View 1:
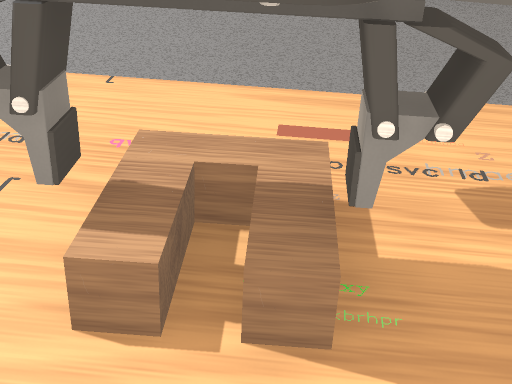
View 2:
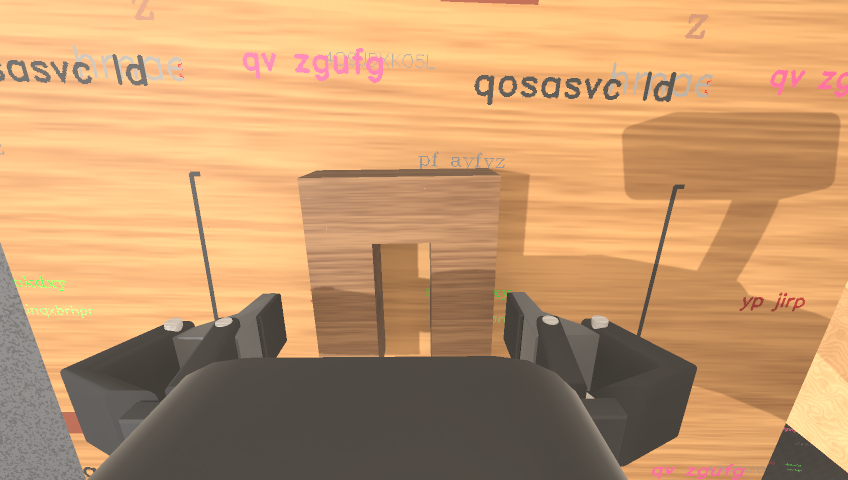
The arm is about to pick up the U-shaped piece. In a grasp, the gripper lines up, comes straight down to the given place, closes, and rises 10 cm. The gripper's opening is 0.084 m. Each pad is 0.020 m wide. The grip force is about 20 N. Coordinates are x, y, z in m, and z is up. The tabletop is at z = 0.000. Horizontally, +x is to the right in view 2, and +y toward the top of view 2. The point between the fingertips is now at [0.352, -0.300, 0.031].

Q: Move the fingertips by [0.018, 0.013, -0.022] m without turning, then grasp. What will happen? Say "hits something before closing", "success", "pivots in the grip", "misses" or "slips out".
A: hits something before closing

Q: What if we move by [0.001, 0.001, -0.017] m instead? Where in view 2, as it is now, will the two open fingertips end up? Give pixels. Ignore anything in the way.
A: [302, 293] and [498, 292]

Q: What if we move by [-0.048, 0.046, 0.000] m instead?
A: [126, 197] and [375, 196]

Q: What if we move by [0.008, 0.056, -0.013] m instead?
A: [301, 164] and [529, 164]

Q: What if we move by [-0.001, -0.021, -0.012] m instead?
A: [297, 345] and [491, 343]

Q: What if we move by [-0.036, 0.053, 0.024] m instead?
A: [92, 188] and [406, 187]
